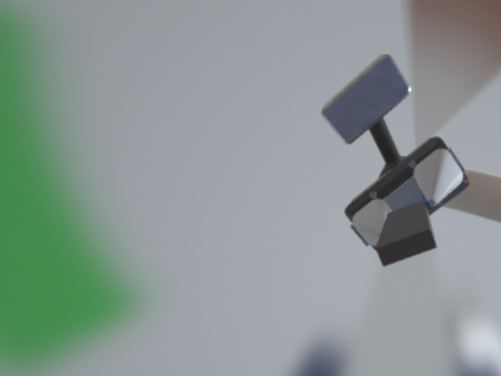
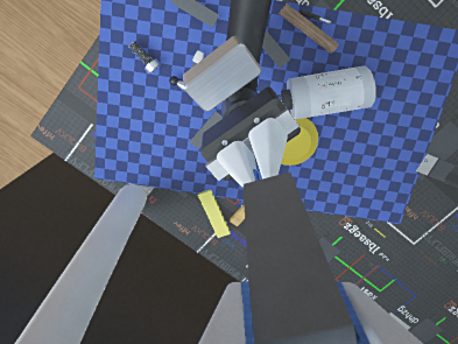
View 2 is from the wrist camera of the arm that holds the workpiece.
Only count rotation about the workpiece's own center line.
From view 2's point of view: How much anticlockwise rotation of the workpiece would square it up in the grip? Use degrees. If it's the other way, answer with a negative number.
-17
